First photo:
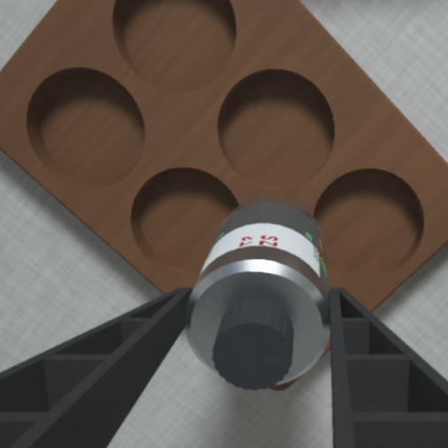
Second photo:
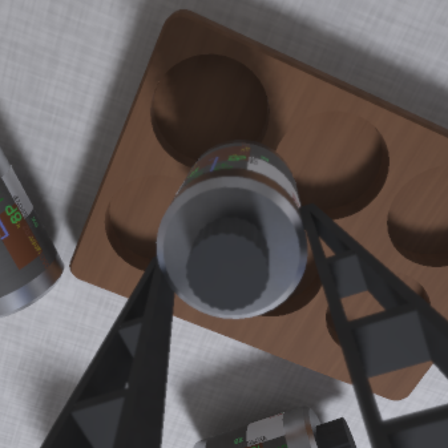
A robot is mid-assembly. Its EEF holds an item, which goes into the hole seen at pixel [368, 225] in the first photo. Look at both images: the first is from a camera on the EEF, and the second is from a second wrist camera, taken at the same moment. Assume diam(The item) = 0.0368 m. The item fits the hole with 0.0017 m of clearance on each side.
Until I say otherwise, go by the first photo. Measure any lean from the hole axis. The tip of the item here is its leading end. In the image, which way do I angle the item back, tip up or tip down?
Tip down
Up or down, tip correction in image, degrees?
Down 8°
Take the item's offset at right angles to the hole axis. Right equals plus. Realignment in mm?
34 mm
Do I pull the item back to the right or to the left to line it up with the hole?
right
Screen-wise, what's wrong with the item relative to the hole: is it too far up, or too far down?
It's too far down on the screen.
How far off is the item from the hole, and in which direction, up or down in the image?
6 mm down
